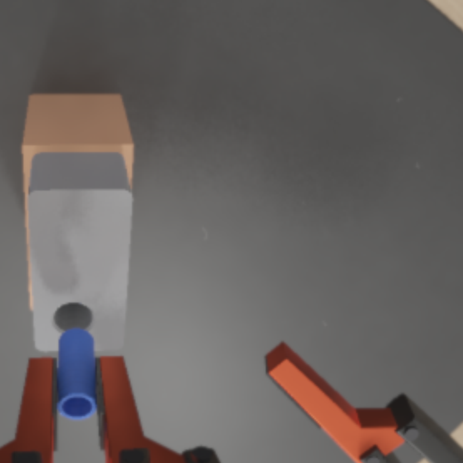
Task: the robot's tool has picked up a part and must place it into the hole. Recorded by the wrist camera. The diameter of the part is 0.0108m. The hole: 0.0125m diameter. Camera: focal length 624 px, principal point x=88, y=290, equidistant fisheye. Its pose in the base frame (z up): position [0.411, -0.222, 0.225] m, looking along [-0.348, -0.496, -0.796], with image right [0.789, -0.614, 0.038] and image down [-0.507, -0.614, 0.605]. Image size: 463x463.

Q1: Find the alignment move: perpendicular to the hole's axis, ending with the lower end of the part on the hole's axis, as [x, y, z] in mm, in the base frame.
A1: [-0.8, 0.2, 0.0]
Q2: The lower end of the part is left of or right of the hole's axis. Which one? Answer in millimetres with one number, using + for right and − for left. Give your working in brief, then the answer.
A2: Tip at x=76, y=342, hole at x=73, y=319
Gap along the axis ≈ 11.2 mm
Pushed straight in, it lands at x=75, y=318
Its miss has a component of 2.3 px right
Scale that way ≈ 3.15 px/mm
Offset = 2.3 / 3.15 = 0.7 mm
Final answer: 0.7
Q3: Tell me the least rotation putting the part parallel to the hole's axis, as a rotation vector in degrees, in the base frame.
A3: [1, 0, 0]
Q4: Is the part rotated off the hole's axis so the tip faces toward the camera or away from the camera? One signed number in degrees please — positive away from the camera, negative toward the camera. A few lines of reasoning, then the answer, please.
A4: If it were straight, the part would be seen about 42° from end-on
It's seen about 41° from end-on
Its rear end leans 42 - 41 = 1° toward the camera, so its tip points away from the camera
Final answer: 1
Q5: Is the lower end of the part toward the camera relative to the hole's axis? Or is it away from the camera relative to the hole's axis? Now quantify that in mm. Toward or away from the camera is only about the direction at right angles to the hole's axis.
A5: 0.3 mm toward
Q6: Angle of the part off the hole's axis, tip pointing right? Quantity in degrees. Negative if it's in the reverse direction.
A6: 1
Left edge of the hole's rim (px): x=53, y=319
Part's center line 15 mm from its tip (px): x=76, y=376
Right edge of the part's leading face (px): x=94, y=341
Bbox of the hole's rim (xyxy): [53, 304, 92, 333]
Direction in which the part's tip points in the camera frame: [-0.02, -0.60, 0.80]
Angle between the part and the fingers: 10°
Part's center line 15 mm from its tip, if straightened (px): x=77, y=377
